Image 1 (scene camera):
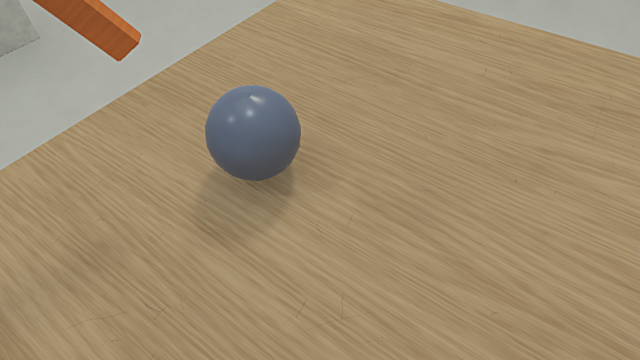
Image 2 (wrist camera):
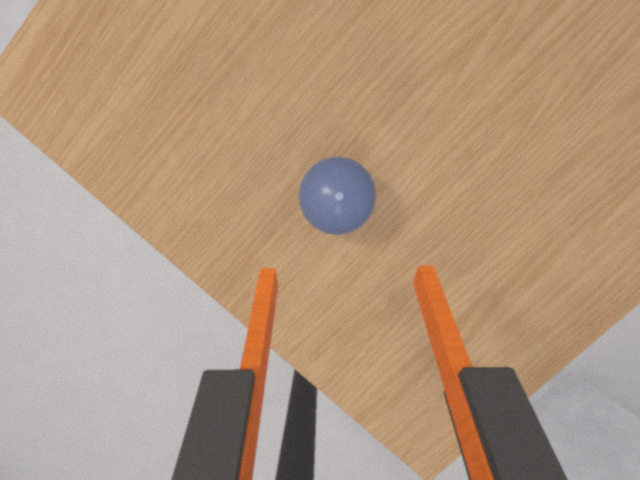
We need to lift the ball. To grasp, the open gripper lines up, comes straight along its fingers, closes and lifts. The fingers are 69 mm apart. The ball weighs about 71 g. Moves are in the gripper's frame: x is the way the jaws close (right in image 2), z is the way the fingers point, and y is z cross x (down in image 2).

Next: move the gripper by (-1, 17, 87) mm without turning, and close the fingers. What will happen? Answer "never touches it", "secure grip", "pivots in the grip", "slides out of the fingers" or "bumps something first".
secure grip

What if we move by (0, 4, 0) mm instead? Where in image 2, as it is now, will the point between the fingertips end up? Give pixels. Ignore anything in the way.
(345, 279)

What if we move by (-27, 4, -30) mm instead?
(287, 334)
